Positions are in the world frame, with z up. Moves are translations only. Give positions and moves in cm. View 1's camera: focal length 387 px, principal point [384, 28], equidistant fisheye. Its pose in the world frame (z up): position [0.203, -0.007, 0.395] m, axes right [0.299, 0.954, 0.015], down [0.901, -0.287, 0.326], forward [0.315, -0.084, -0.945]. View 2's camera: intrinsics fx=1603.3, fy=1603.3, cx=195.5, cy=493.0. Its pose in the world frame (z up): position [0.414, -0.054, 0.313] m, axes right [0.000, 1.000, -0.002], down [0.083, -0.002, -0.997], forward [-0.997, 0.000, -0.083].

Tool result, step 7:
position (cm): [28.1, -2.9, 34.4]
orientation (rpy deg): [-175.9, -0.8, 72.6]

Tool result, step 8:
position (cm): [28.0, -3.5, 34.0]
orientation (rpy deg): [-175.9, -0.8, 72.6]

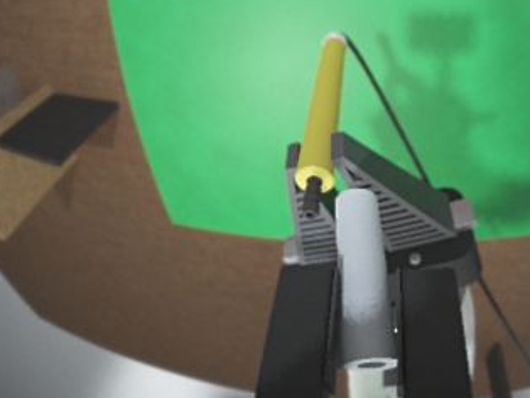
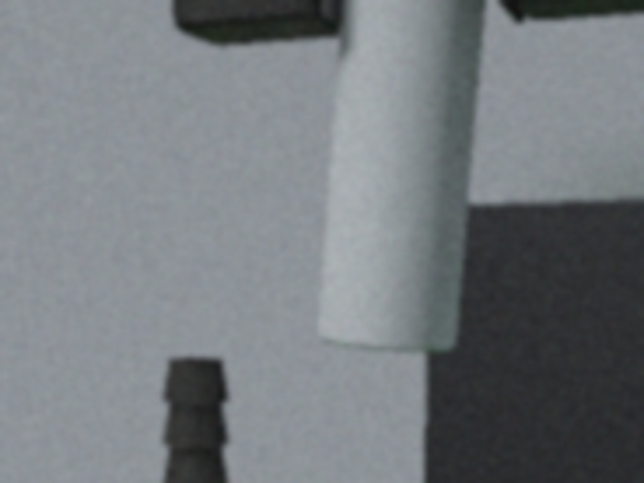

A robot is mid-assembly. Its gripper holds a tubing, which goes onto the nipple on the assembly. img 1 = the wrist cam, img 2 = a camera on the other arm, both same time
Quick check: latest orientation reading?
[-175.9, -0.8, 72.6]

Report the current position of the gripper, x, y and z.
[28.0, -3.5, 34.0]

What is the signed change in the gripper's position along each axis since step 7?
[-0.1, -0.6, -0.4]

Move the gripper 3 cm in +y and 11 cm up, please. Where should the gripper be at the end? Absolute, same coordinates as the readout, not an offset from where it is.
[28.0, -0.5, 45.0]
